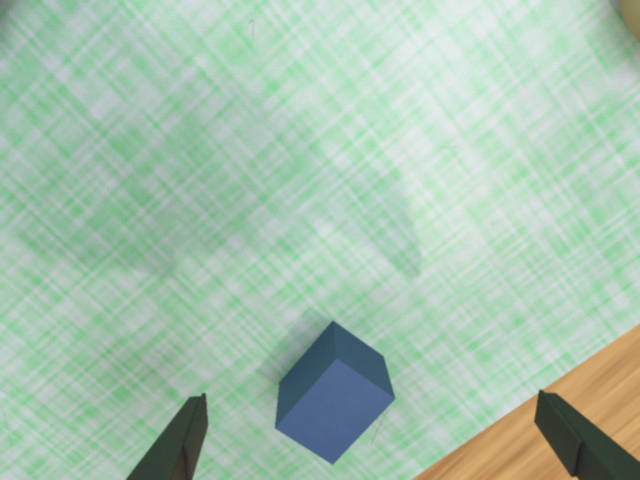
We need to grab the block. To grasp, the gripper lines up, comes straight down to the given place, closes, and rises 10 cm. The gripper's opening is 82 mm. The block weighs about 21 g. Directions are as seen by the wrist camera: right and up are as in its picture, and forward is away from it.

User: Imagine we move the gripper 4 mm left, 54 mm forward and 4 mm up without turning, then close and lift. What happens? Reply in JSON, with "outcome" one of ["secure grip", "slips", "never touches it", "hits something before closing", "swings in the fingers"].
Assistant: {"outcome": "slips"}

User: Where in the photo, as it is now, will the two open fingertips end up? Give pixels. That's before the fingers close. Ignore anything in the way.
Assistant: (230, 345) and (458, 343)

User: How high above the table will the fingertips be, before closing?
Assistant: 12 mm

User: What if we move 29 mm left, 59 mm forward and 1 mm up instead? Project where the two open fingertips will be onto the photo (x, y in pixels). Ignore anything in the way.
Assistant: (166, 351) and (389, 349)

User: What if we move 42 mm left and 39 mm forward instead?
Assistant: (105, 368) and (355, 365)

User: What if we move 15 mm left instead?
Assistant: (148, 409) and (477, 405)

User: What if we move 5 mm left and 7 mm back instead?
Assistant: (176, 420) and (526, 416)
